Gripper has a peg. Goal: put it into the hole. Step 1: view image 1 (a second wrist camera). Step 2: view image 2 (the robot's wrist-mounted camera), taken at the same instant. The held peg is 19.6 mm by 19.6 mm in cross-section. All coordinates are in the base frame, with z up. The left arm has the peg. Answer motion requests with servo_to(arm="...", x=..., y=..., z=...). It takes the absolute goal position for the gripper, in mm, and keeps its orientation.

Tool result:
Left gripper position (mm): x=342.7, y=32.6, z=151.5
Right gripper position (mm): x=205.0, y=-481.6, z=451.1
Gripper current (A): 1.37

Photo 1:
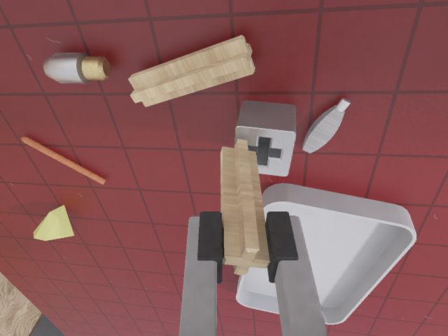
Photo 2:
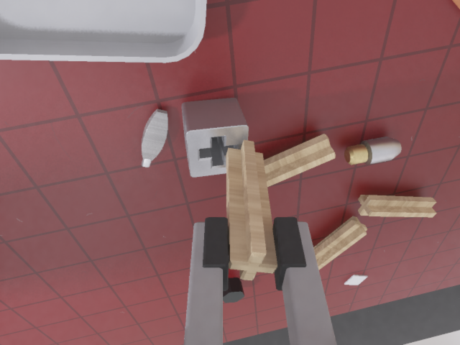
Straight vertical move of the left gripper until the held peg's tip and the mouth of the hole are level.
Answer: servo_to(arm="left", x=342.7, y=32.6, z=149.2)
